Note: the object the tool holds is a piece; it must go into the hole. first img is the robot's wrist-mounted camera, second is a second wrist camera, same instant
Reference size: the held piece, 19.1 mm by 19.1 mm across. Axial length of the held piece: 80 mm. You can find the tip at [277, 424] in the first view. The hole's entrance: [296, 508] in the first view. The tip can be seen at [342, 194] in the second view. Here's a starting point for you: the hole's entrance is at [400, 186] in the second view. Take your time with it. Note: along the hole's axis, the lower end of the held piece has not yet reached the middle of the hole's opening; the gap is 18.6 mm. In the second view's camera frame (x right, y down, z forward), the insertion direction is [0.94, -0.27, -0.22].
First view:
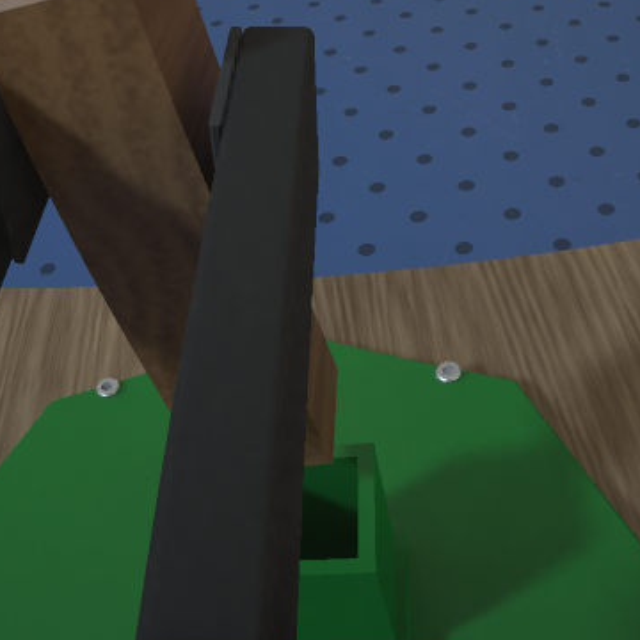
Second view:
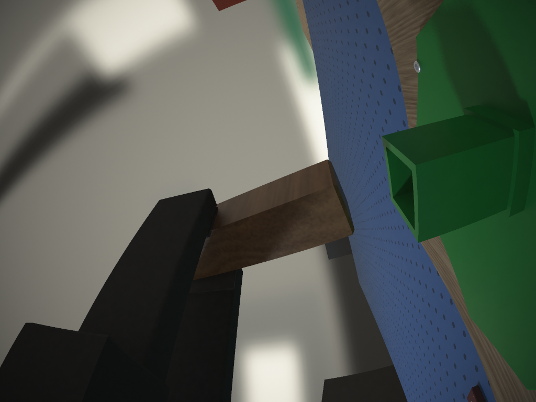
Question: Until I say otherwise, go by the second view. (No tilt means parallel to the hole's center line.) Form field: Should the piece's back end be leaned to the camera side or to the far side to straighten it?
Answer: The back end should be leaned 7° to the camera side.

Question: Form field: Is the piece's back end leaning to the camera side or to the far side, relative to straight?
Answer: The back end leans 7° to the far side.

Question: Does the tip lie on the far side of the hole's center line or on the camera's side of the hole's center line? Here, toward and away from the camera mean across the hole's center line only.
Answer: far side

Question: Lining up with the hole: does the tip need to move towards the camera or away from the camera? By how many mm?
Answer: 4 mm towards

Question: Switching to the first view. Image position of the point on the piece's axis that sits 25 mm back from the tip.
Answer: [222, 316]

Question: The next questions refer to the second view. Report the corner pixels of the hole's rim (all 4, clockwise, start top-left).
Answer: [385, 146], [411, 170], [414, 230], [392, 197]

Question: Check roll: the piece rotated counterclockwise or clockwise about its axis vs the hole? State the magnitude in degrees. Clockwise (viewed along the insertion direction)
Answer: 0 degrees

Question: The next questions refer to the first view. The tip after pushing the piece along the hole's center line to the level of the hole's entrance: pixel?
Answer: [298, 483]

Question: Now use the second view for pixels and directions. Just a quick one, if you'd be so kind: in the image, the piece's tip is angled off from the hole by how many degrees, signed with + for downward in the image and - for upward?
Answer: -4°

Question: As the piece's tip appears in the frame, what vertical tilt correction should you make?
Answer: Tip tilted down

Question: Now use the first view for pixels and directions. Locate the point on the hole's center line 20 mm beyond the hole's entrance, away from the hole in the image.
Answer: [273, 446]

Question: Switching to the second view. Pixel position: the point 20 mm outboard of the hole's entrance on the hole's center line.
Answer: [341, 203]

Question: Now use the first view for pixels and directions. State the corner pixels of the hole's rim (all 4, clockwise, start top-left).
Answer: [242, 461], [357, 456], [357, 558], [231, 560]

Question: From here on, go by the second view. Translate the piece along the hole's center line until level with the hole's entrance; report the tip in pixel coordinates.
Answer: [395, 179]

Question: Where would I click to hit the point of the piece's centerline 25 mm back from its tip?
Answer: [275, 218]

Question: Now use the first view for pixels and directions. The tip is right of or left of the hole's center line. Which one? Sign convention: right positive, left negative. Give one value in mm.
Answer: 2

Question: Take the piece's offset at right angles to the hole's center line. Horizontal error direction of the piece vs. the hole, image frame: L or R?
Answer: R
